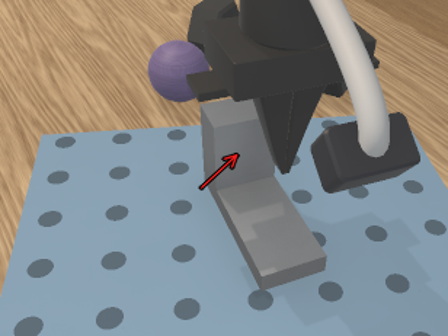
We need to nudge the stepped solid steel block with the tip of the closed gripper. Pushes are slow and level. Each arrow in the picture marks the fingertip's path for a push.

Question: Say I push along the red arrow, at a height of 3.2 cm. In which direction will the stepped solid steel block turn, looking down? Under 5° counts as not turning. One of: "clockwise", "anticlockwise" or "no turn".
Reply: clockwise
